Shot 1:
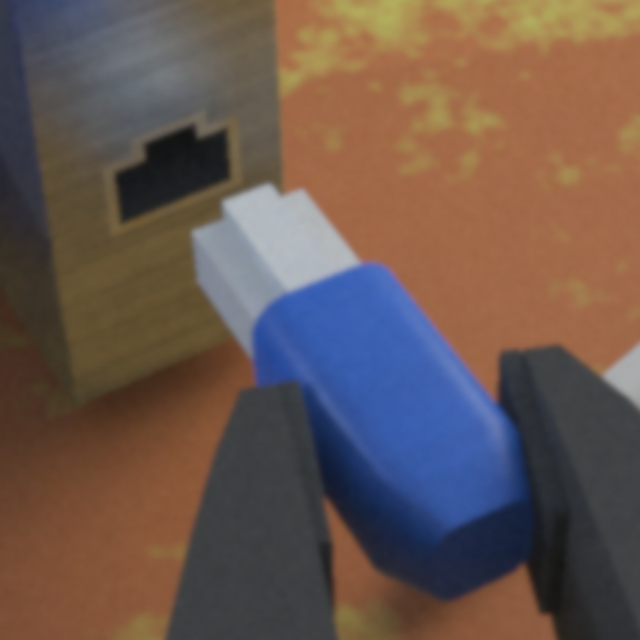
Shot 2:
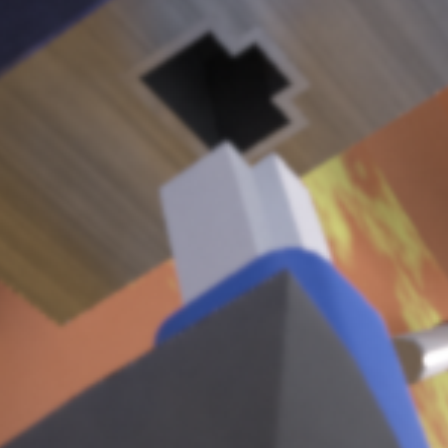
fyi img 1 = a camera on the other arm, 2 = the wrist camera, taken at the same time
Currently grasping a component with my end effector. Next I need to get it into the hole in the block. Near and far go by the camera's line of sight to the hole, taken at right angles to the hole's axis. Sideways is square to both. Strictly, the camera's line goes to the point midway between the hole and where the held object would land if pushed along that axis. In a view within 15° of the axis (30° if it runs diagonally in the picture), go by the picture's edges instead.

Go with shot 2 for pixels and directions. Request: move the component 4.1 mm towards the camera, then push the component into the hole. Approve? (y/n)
No. Swing the component's rear end 2 deg left and 3 deg away from the camera, pivoting on its leading end. Then make that move, and slide it straight in.
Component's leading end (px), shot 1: (249, 233)
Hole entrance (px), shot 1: (173, 175)
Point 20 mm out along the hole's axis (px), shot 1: (273, 309)
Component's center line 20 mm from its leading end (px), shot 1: (348, 368)
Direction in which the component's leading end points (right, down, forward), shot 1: [-0.44, -0.56, 0.70]
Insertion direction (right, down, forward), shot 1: [-0.48, -0.59, 0.65]
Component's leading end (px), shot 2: (234, 207)
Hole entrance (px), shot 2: (217, 100)
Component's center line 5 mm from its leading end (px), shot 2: (245, 246)
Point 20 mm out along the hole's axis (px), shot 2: (254, 268)
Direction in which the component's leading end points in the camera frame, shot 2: [-0.20, -0.65, 0.74]
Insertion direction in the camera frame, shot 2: [-0.17, -0.70, 0.70]
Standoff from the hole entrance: 8.7 mm
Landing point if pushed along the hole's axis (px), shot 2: (220, 139)
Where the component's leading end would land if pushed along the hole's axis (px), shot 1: (206, 178)
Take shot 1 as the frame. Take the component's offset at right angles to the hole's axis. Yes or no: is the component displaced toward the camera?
No
